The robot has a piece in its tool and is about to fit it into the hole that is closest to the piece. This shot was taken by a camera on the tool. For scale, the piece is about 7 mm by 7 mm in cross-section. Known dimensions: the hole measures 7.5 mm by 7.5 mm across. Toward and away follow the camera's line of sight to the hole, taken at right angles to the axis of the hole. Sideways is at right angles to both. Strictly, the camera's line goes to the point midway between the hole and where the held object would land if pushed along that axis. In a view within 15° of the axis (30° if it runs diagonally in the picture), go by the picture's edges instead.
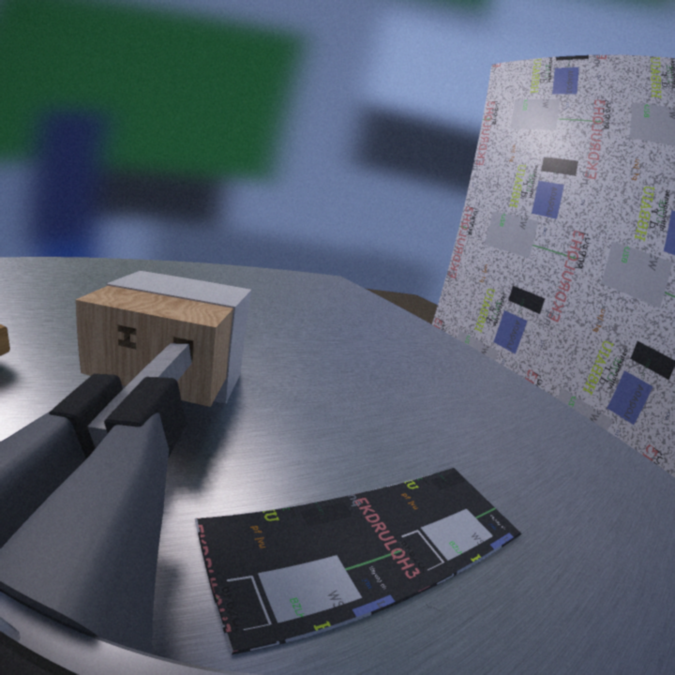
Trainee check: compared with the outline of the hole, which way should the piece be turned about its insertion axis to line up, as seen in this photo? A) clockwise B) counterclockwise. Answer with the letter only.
A
